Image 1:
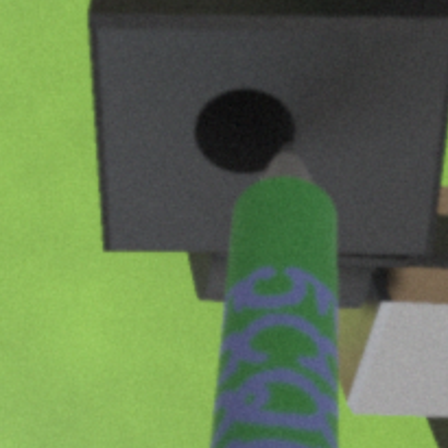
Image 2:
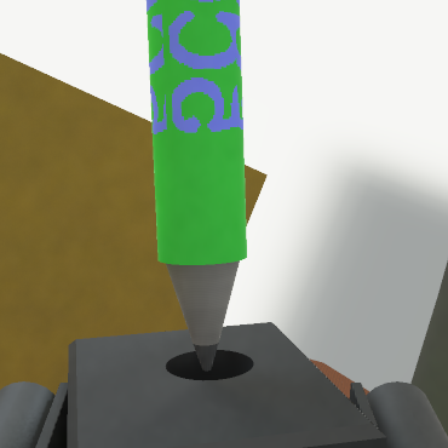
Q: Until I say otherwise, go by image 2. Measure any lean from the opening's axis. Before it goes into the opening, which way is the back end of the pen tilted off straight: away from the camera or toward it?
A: The back end is tilted 3° away from the camera.

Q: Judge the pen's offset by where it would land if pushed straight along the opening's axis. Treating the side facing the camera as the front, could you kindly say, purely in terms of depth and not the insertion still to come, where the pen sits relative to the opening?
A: In front of it

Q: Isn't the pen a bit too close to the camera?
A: Yes

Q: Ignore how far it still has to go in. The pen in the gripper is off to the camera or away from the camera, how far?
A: To the camera, 5 mm.
